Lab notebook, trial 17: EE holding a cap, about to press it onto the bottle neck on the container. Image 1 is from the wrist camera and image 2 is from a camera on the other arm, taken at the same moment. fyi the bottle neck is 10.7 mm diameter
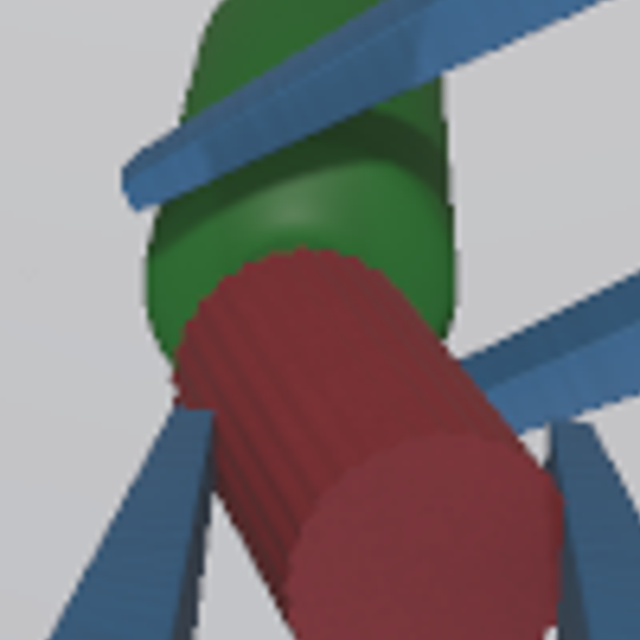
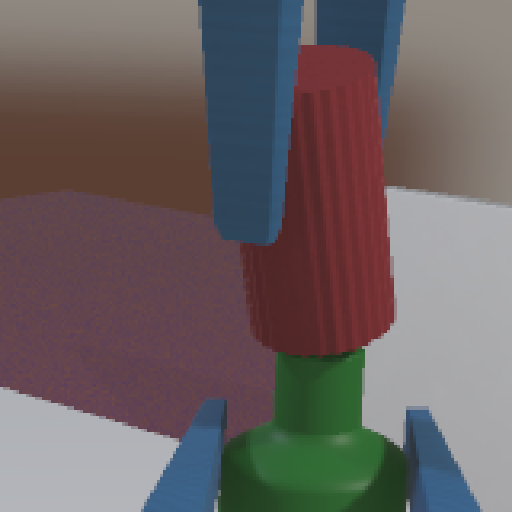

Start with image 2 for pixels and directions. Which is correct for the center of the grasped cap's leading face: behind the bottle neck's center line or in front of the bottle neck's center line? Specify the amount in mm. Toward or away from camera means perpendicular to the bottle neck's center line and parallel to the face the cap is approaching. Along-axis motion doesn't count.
0 mm

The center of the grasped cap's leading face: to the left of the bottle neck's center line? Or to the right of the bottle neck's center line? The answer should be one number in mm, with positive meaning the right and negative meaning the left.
0

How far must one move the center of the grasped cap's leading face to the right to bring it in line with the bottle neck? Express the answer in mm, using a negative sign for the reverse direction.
0

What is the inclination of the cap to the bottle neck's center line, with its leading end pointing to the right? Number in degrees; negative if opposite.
8

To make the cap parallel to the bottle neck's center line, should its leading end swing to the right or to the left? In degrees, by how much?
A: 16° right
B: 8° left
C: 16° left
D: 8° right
B

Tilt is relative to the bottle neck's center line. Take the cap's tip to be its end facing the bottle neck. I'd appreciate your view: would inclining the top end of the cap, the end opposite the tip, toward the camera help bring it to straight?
No

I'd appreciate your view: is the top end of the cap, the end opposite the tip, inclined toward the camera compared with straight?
Yes
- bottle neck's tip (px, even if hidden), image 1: (294, 354)
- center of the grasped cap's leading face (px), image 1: (298, 369)
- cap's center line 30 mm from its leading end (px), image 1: (426, 562)
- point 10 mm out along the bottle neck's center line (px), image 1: (289, 409)
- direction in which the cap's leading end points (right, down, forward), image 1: [-0.28, -0.26, 0.92]
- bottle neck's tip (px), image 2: (320, 347)
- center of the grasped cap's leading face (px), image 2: (322, 319)
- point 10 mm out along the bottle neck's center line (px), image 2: (324, 266)
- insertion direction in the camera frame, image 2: [-0.05, 0.98, 0.19]
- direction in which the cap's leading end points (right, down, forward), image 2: [0.09, 0.90, 0.42]
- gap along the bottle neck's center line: 4 mm
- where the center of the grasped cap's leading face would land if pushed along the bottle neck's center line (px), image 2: (321, 348)
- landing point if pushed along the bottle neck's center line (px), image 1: (299, 351)
